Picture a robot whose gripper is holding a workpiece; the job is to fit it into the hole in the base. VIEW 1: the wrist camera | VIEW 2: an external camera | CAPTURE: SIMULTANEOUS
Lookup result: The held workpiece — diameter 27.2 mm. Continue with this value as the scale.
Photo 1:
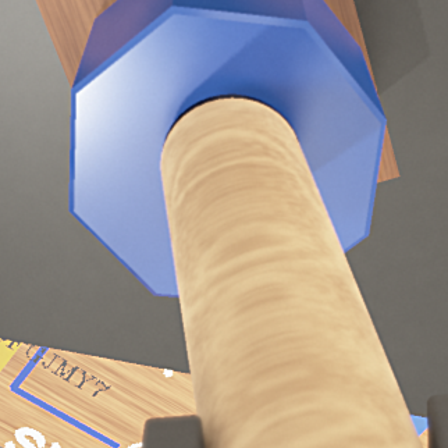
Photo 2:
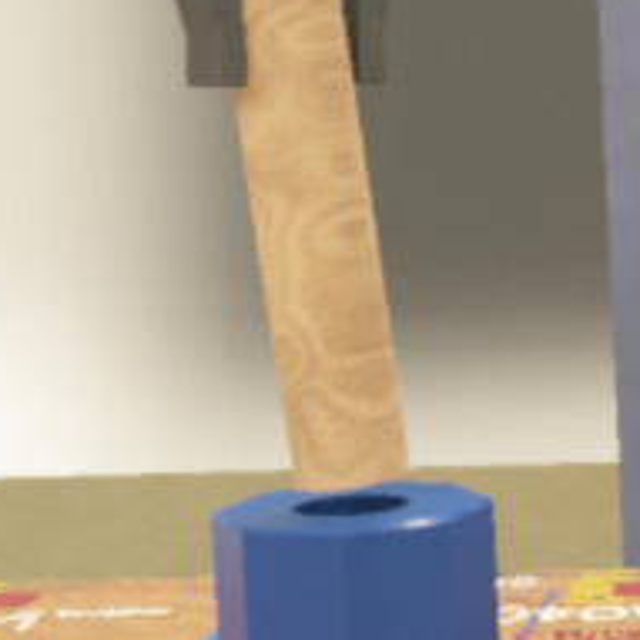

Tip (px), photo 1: (231, 165)
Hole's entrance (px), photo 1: (232, 161)
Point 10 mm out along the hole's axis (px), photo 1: (232, 180)
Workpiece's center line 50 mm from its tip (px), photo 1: (266, 291)
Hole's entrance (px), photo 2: (351, 505)
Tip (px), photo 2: (353, 477)
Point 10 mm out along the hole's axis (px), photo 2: (349, 463)
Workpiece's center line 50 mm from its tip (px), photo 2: (321, 267)
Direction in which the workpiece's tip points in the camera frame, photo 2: [0.14, 0.99, 0.09]
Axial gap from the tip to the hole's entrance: 6.9 mm
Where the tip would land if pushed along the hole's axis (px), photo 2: (354, 506)
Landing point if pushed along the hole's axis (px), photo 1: (231, 152)
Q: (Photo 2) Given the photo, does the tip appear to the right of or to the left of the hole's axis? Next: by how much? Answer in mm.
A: Right, 0.8 mm
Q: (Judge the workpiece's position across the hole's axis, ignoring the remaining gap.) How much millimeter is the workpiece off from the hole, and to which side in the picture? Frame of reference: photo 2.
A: 0.8 mm to the right
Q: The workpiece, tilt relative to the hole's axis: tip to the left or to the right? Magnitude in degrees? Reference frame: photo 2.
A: Right, 6 degrees
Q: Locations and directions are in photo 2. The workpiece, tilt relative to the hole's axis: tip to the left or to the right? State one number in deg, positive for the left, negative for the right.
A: -6
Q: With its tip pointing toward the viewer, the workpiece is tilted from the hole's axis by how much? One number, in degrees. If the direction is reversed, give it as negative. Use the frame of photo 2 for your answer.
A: -1
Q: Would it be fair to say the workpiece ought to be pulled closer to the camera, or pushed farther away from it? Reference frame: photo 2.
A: pushed
